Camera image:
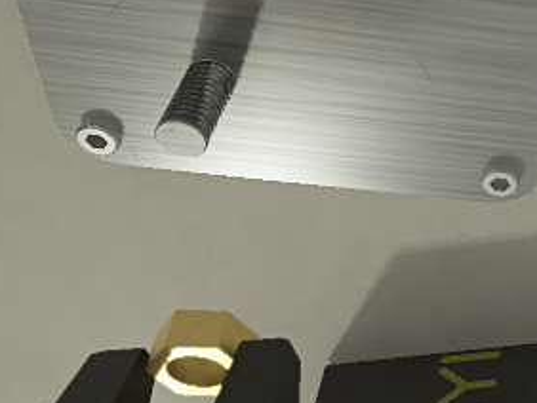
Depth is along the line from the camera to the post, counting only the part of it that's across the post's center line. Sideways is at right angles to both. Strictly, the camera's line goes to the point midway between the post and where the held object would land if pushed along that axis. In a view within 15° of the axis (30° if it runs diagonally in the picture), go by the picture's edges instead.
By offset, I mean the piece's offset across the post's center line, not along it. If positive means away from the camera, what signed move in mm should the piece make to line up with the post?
-11.9 mm

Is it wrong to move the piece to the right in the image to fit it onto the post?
Yes

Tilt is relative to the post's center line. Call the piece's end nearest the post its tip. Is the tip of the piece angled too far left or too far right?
Too far left
